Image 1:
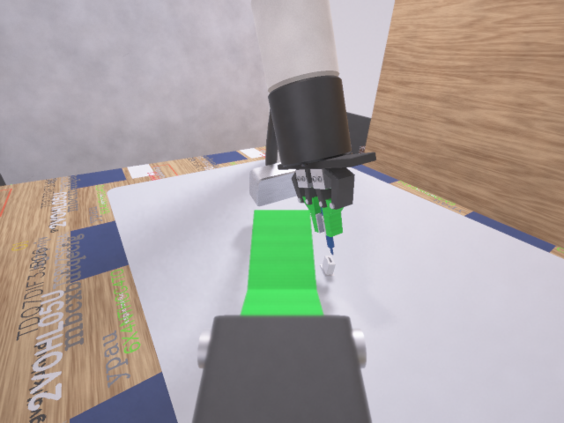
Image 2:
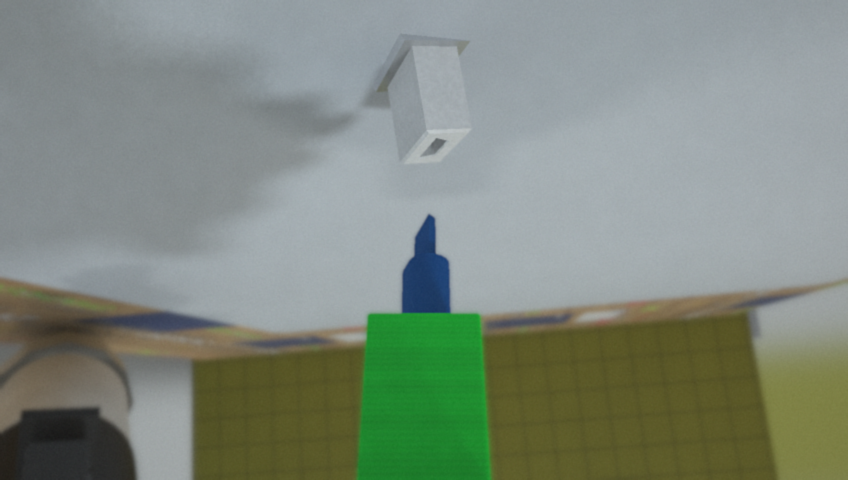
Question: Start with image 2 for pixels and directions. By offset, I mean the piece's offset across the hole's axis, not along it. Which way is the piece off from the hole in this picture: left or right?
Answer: left
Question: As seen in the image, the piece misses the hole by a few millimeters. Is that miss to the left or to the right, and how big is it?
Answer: To the left, 3 mm
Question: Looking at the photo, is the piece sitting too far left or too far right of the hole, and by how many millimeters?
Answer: Too far left, 3 mm
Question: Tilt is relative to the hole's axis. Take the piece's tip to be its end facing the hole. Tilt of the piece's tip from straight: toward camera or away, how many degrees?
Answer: Away, 23.9°
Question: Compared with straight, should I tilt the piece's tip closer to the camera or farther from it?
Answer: Closer to the camera.
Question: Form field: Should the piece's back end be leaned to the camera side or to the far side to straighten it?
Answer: The back end should be leaned 23.9° to the far side.
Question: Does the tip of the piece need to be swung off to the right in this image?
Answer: No.
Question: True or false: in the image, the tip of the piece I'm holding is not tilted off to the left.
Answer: True
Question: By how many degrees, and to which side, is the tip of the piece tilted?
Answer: 7.3° to the right
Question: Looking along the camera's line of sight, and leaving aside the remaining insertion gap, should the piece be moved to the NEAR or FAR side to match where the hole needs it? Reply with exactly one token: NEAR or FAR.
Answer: NEAR
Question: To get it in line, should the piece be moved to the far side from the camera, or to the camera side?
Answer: To the camera side, 3 mm.
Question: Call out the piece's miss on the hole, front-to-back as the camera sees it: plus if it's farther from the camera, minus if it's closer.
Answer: +3 mm
